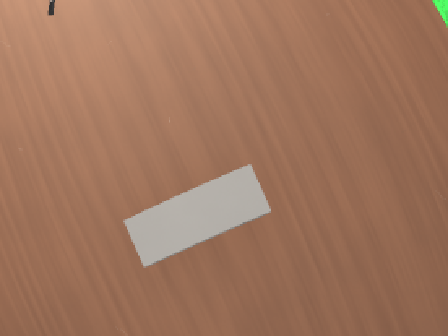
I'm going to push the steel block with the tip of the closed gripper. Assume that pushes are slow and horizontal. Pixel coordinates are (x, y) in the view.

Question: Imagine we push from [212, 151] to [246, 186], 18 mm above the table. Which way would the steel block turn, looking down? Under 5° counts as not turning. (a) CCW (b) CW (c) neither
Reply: b
